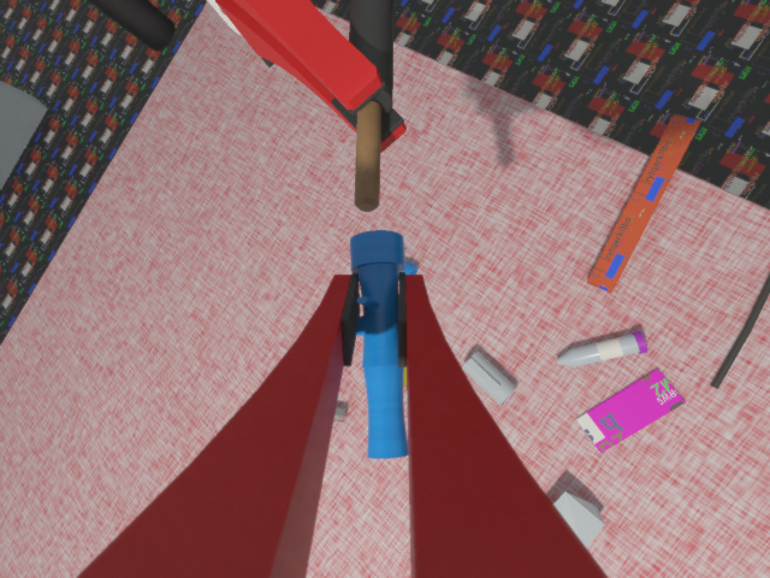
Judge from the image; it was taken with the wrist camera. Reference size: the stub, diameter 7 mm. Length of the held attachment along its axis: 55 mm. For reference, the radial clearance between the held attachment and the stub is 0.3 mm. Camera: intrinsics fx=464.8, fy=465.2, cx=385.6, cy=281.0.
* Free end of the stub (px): (366, 208)
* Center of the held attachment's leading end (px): (376, 238)
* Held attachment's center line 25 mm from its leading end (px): (381, 331)
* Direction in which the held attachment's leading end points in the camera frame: [-0.06, -0.97, 0.22]
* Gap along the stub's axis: 8.3 mm
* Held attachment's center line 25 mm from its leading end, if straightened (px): (375, 329)
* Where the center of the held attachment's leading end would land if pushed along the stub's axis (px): (377, 211)
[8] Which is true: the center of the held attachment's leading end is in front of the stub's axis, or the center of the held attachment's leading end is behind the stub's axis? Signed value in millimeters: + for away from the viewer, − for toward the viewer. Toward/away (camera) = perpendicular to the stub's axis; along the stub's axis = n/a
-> 1.5
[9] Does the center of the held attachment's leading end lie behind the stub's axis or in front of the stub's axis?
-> Behind
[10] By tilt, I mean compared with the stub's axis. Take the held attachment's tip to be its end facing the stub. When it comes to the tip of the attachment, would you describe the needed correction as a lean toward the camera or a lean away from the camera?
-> Away
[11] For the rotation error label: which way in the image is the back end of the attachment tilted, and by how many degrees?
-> Right, 4°
